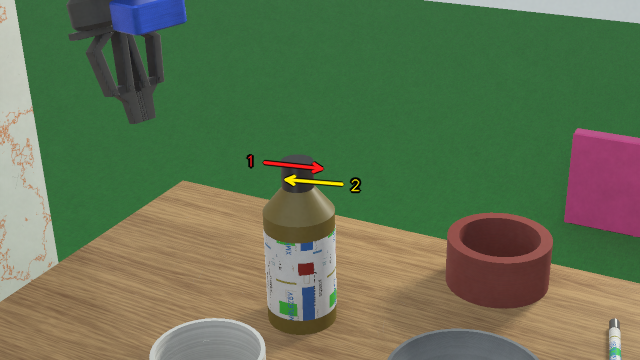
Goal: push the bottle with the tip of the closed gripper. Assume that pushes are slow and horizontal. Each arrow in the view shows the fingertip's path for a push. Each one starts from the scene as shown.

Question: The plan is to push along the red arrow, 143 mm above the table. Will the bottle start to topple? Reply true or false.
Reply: true

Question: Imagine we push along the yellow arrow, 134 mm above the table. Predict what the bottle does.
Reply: It starts to tip over.
